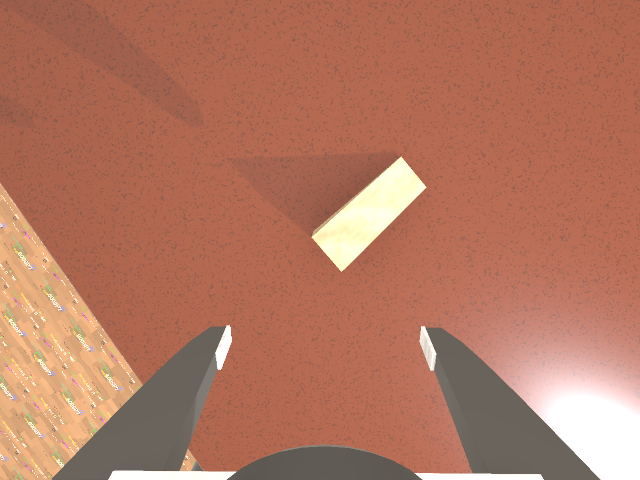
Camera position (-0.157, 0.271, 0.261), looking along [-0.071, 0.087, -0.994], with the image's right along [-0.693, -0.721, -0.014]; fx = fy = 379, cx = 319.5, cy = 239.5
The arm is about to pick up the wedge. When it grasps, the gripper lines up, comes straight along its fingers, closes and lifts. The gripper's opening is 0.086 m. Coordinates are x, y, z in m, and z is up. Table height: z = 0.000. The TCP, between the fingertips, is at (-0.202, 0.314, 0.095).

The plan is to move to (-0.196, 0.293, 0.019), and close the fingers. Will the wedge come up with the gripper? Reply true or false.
false
